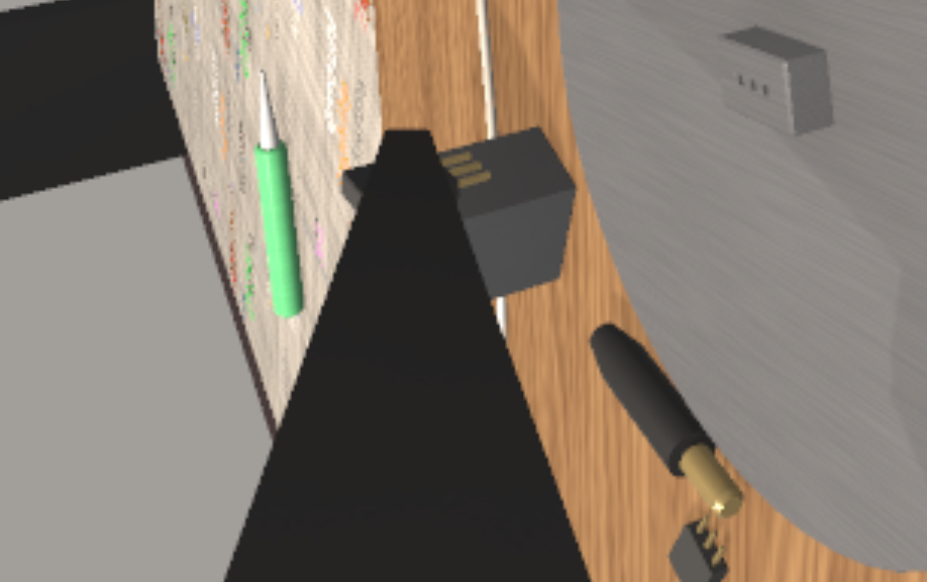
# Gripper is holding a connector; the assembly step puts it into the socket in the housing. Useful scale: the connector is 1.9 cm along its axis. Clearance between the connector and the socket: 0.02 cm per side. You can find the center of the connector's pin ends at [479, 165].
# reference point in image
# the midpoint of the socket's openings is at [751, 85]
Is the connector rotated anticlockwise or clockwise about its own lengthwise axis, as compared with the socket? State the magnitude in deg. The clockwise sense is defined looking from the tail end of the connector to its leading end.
Unclear from this view: somewhere between 22° clockwise and 6° anticlockwise. A closer look or another angle would help.

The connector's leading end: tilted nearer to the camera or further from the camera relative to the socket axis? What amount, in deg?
further, 9°

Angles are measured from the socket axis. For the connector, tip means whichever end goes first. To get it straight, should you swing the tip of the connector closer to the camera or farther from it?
closer

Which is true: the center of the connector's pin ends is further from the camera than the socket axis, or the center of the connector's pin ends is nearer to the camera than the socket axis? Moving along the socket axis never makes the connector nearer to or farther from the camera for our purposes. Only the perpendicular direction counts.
further

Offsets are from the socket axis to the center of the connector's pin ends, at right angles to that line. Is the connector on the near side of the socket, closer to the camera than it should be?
No

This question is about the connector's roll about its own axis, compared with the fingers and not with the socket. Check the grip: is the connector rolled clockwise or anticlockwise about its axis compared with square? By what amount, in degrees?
Hard to tell from this view: probably between 20° clockwise and 8° anticlockwise. I'd look again from closer, or from another side.

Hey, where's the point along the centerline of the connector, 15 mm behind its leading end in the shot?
[383, 192]

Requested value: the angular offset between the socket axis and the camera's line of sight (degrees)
59°

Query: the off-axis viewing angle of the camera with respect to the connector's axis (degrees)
62°

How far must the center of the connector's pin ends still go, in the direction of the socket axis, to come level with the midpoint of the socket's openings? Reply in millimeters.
23.0 mm

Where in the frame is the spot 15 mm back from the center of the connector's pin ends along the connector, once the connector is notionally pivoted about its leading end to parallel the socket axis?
[377, 192]

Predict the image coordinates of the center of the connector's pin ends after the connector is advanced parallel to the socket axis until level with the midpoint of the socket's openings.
[626, 125]
